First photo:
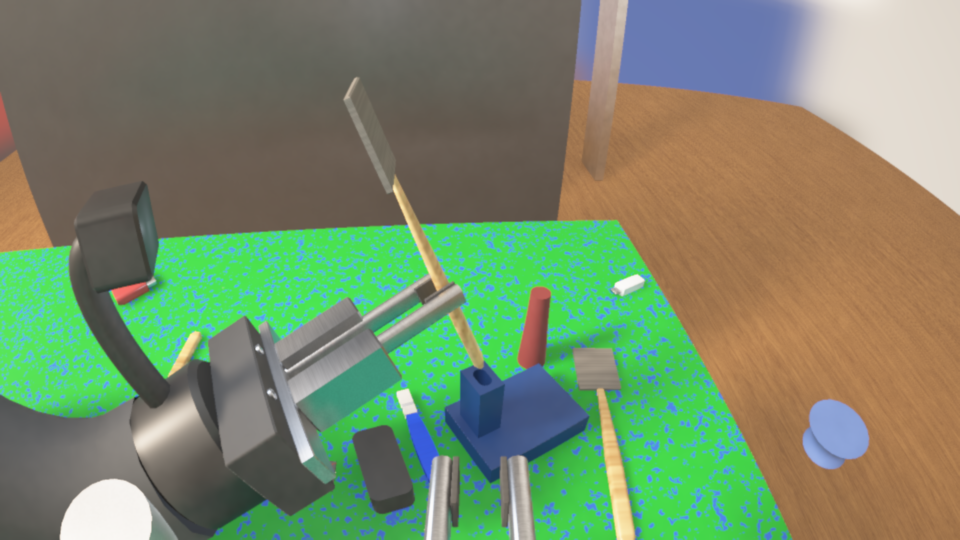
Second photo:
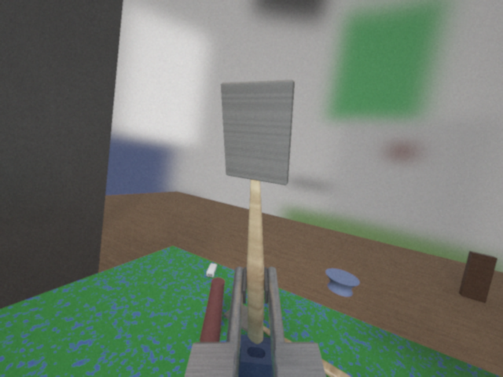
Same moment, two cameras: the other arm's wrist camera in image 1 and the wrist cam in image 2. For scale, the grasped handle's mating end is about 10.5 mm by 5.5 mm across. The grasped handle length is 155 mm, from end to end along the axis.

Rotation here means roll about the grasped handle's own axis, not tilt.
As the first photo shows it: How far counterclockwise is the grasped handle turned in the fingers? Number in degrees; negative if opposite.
-25
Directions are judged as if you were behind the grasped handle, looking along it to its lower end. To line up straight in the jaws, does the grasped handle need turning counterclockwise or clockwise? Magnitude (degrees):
25° counterclockwise
